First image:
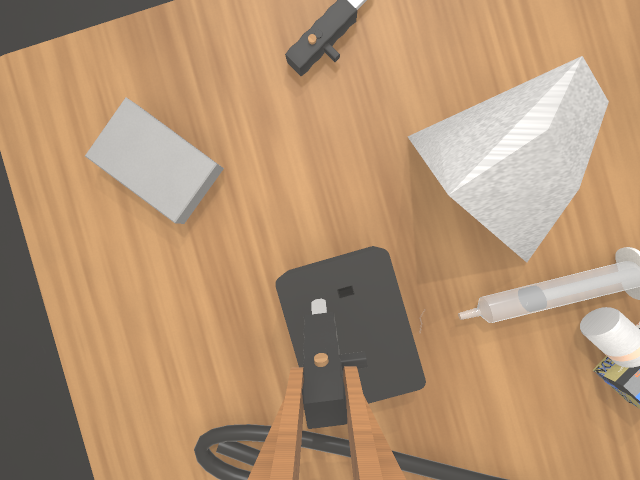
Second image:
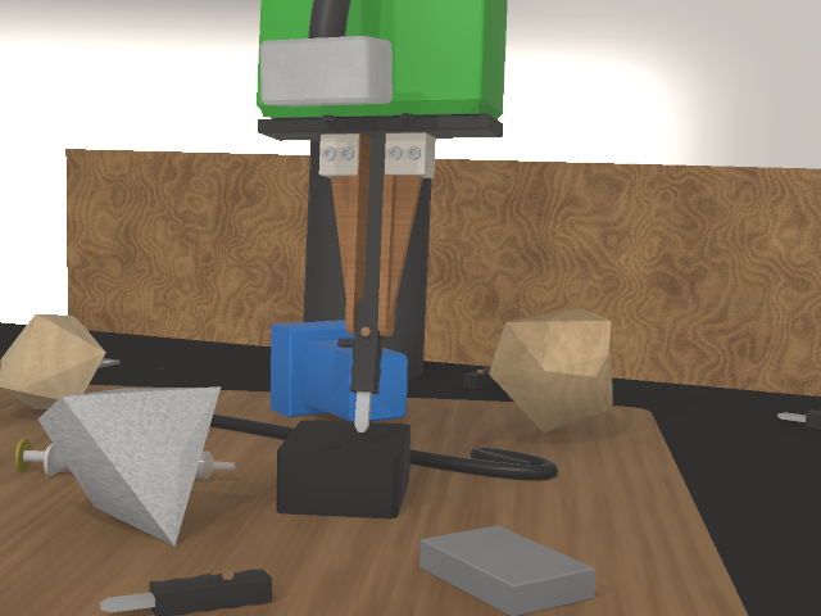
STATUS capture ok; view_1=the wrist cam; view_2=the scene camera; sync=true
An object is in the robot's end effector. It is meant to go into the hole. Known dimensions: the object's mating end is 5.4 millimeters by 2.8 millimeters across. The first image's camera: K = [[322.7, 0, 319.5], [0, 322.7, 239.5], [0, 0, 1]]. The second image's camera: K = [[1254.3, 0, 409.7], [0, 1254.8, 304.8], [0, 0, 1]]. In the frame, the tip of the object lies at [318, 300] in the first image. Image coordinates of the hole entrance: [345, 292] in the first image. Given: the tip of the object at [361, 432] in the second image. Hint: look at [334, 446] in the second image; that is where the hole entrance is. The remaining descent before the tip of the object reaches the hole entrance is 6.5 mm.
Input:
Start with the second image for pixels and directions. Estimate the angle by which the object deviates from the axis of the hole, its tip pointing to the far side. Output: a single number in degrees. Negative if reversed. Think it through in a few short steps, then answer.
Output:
If it were straight, the object would be seen about 77° from end-on
It's seen about 96° from end-on
Its tail end leans 96 - 77 = 19° to the far side, so its tip points to the near side
Answer: -19

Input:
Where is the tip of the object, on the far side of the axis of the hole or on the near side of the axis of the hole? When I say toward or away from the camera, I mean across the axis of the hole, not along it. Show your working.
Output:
Tip at [361, 432], hole at [334, 446]
Gap along the axis ≈ 6.5 mm
Pushed straight in, it lands at [361, 448]
Its miss has a component of 1.4 px to the near side
Scale that way ≈ 0.59 px/mm
Offset = 1.4 / 0.59 = 2.4 mm
Answer: Near side

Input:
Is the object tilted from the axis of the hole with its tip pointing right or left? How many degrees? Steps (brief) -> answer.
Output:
Tip at [361, 432]
50 mm back along its center line: [370, 310]
If it were straight, that would be at [363, 308]
The difference has a component of 7.9 px right
At about 2.49 px/mm, that's 7.9 / 2.49 = 3.2 mm
Its tail end leans asin(3.2 / 50) = 4° that way, so its tip points left
Answer: Left, 4°
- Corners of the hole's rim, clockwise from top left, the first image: [337, 289], [351, 285], [354, 294], [339, 298]
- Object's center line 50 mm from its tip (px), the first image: [325, 403]
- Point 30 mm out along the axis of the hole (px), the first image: [349, 308]
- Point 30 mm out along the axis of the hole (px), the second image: [335, 373]
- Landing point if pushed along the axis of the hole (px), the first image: [319, 297]
